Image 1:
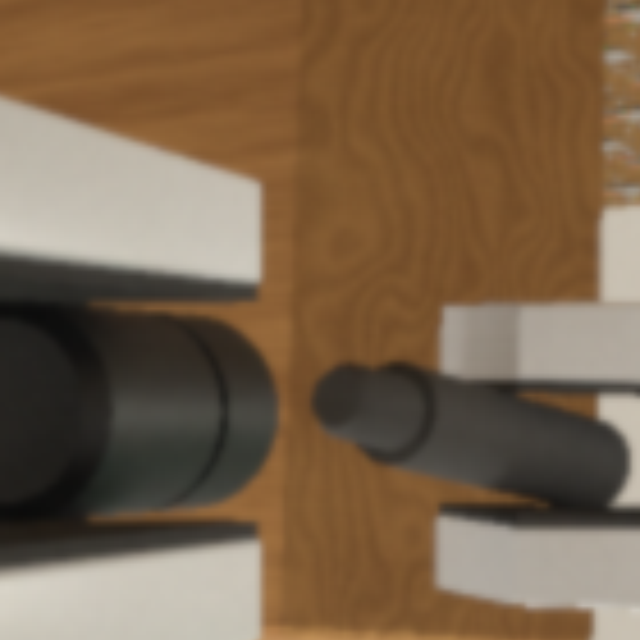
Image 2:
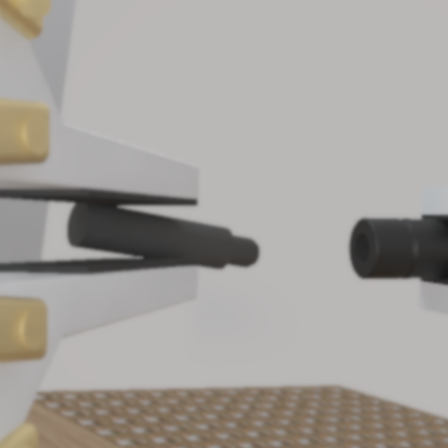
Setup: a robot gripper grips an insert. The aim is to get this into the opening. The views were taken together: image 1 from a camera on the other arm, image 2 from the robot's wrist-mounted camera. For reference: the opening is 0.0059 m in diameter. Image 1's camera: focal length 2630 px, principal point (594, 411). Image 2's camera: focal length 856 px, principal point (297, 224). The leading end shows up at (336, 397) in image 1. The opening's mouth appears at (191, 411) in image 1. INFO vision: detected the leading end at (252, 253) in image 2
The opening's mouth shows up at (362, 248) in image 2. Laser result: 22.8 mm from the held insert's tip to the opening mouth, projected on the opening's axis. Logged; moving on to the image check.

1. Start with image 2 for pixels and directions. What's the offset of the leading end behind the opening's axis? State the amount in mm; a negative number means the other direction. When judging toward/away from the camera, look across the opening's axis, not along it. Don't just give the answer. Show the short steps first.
Image 2: leading end at (252, 253), opening at (362, 248)
Image 1: leading end at (336, 397), opening at (191, 411)
Let g be the gap along the axis, d the offset away from image 2's camera, and s the offset downward in image 2
s ≈ 1.0 mm
In image 2 it looks 20.0 mm out along the axis: 0.89 g + 0.46 d = 20.0
In image 1 it looks 10.0 mm out along the axis: 0.42 g - 0.91 d + 0.05 s = 10.0
Solving: g = 22.7 mm, d = -0.5 mm
So: -0.5
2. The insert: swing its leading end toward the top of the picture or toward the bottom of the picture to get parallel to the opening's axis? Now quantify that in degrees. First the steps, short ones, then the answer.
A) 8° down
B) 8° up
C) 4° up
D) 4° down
Leading end at (252, 253)
30 mm back along its center line: (104, 228)
If it were straight, that would be at (87, 254)
The difference has a component of 25.5 px toward the top of the picture
At about 6.04 px/mm, that's 25.5 / 6.04 = 4.2 mm
Its rear end leans asin(4.2 / 30) = 8° that way, so its leading end points toward the bottom of the picture
So: B
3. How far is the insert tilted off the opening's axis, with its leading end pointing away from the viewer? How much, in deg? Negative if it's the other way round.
16
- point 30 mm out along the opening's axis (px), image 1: (365, 411)
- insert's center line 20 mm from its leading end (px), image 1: (491, 439)
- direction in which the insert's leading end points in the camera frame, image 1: [-0.51, -0.15, -0.84]
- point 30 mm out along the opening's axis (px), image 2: (214, 248)
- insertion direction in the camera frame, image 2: [0.92, 0.01, 0.39]
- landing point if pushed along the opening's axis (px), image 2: (363, 253)
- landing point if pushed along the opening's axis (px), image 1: (199, 395)
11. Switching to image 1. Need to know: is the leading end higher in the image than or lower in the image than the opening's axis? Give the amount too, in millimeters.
1.0 mm higher
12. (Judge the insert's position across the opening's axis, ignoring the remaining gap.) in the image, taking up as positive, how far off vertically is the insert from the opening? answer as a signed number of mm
+1.0 mm
